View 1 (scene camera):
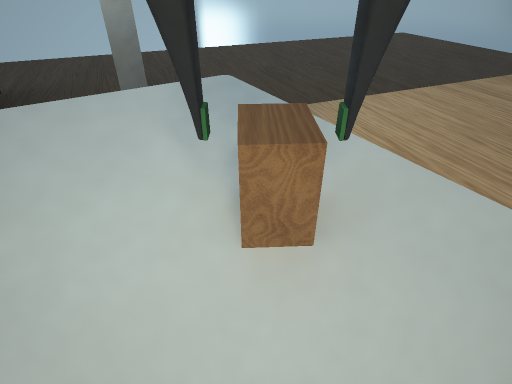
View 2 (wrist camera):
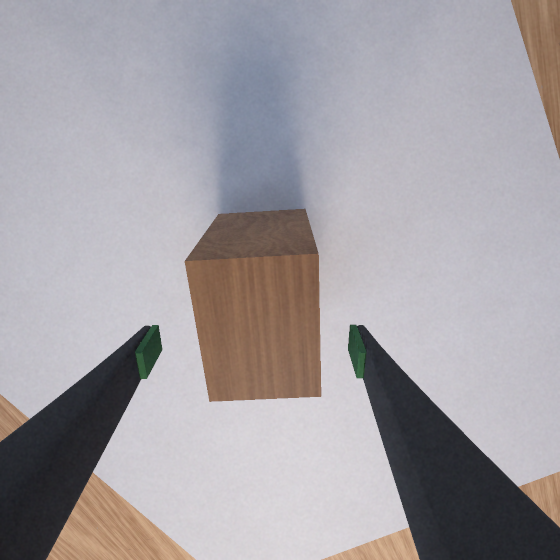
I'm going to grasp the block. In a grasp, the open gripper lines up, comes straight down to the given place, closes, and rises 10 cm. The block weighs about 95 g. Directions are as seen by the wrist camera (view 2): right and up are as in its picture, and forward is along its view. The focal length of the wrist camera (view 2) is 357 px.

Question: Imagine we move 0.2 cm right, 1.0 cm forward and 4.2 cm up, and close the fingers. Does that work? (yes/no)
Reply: yes
